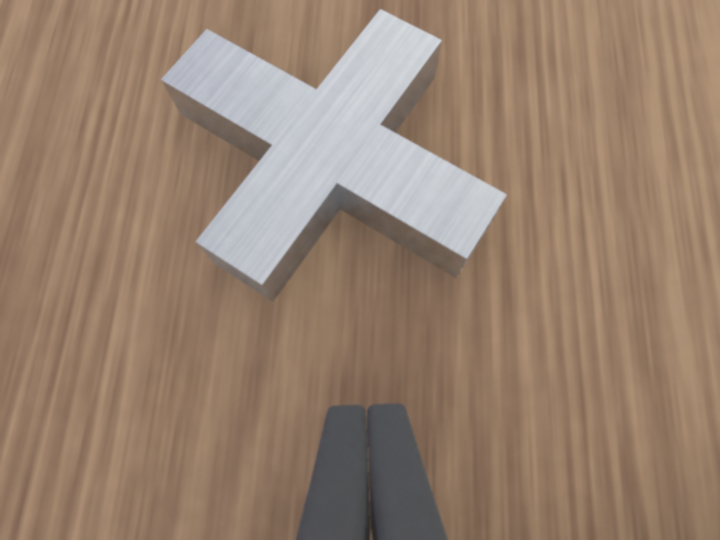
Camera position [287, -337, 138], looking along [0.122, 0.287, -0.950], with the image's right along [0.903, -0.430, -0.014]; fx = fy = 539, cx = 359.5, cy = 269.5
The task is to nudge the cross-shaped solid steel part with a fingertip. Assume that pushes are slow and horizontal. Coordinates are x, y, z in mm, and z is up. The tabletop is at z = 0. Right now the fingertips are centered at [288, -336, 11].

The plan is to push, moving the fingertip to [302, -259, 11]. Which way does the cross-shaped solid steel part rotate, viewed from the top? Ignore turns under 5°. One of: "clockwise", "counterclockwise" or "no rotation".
clockwise

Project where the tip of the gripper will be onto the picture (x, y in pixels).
[289, 144]

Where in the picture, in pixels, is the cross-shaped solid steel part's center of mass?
[328, 150]

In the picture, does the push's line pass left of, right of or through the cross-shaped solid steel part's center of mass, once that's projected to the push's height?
Left of it
